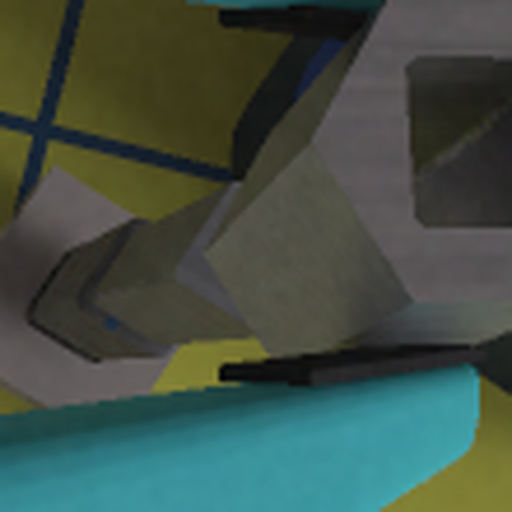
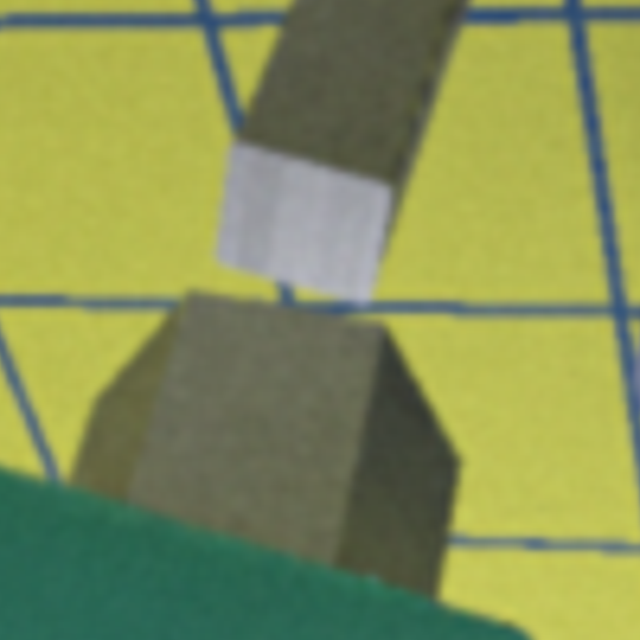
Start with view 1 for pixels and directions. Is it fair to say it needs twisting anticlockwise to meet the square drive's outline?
No

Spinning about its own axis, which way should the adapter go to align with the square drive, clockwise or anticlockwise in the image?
It should go clockwise.

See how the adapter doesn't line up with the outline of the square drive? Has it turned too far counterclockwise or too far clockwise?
counterclockwise

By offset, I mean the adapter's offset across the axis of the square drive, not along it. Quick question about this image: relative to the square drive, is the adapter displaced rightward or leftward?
It's displaced rightward.

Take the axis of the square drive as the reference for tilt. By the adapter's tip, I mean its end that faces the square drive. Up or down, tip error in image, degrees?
Down 6°
